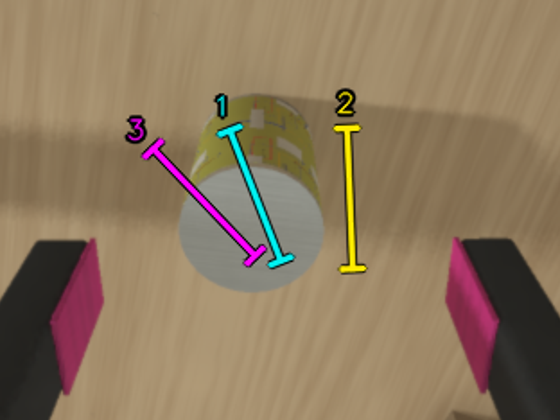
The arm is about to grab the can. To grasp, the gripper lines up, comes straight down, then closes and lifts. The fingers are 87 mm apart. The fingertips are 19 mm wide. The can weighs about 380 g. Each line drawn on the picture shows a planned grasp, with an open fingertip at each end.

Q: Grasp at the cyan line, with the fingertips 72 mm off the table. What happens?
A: It's held firmly, and lifts cleanly.
